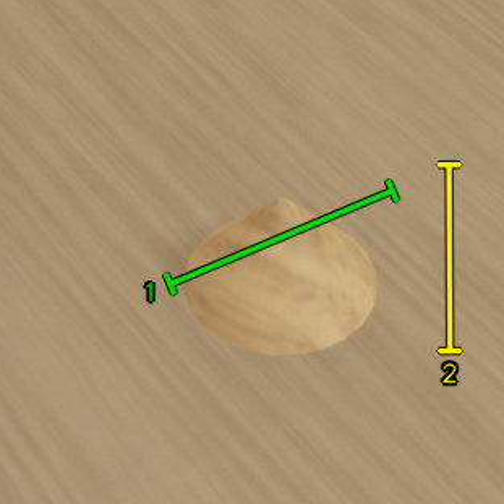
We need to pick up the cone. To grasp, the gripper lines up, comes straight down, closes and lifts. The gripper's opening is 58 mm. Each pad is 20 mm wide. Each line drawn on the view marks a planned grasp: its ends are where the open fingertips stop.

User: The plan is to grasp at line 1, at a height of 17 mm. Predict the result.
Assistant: It slips out of the fingers as they lift.
